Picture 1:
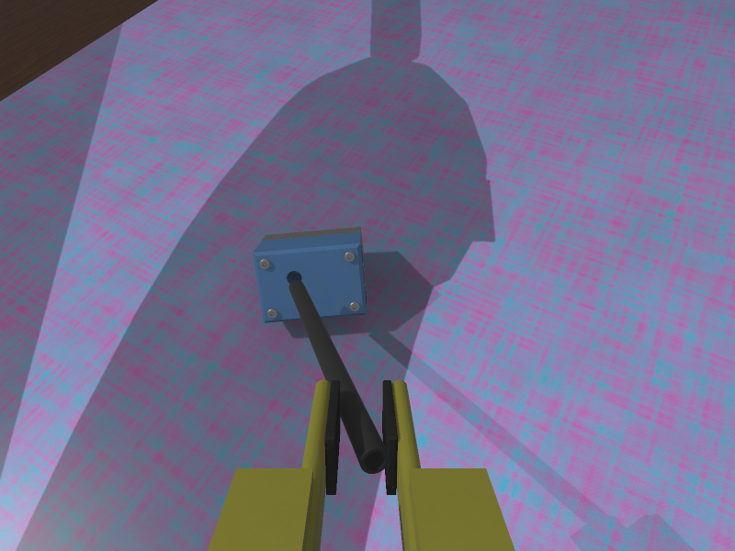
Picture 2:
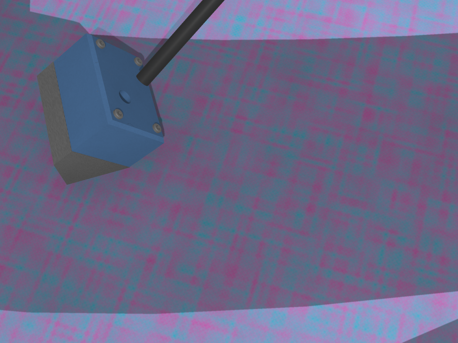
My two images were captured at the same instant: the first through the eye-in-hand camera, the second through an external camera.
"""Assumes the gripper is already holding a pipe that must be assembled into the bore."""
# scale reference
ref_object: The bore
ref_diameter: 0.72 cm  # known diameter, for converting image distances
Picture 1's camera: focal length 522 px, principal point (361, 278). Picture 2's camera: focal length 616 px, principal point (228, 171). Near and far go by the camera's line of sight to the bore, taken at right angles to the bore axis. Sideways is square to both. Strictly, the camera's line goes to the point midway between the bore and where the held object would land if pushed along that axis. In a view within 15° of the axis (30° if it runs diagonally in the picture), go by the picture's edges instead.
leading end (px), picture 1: (296, 287)
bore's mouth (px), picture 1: (294, 278)
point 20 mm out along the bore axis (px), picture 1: (288, 291)
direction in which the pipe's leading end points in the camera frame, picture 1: [-0.25, -0.29, 0.92]
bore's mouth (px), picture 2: (124, 96)
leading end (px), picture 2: (142, 80)
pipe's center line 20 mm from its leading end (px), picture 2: (170, 48)
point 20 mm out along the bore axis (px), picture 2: (155, 73)
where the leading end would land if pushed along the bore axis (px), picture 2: (125, 93)
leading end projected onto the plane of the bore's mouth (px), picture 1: (299, 279)
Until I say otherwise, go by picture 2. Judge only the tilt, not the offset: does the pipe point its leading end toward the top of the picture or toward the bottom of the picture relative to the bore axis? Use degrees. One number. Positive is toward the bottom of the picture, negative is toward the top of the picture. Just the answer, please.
10
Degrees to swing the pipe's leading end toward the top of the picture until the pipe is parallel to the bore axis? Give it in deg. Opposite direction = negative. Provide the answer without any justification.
10
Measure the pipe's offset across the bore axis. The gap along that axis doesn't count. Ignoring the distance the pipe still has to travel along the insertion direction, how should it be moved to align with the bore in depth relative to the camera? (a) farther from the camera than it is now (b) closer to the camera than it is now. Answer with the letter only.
b
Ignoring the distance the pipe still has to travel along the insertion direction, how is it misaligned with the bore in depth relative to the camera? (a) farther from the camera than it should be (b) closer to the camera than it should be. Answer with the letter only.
a
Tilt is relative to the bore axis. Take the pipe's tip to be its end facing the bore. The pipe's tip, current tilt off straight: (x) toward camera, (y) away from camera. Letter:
x
